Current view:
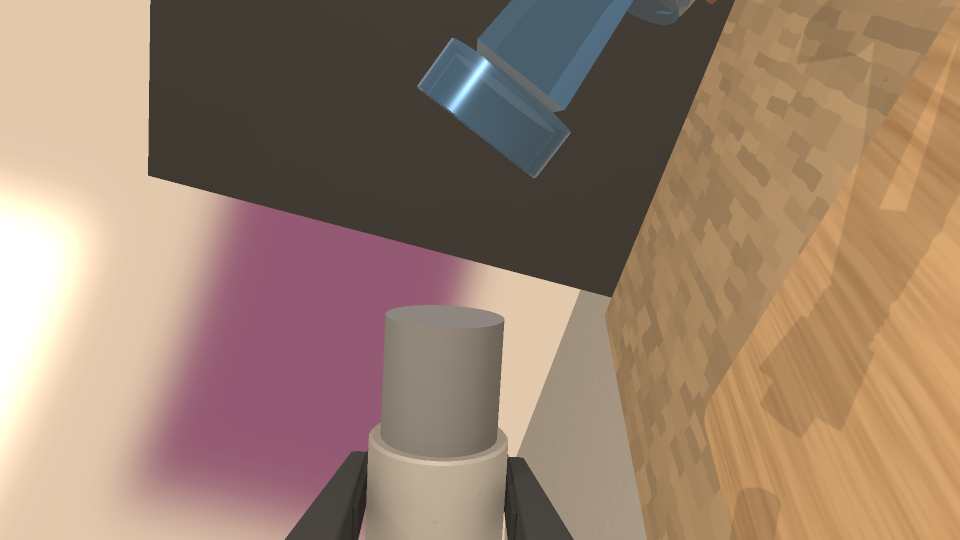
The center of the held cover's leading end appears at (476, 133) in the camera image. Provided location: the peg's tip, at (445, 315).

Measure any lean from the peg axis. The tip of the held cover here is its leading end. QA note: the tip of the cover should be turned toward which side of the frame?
Right
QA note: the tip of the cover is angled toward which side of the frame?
Left
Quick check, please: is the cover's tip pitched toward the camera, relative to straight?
No
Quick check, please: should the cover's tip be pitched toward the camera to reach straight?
Yes
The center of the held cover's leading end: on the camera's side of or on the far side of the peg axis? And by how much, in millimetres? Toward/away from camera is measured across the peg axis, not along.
far side, 0.6 mm
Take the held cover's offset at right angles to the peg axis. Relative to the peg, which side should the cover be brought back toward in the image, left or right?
Left
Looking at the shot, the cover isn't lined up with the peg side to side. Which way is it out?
Right
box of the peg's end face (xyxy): [385, 305, 504, 328]
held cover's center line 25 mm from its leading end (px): (557, 25)
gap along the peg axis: 35.8 mm
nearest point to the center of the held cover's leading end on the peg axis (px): (454, 132)
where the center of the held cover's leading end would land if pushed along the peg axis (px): (466, 316)
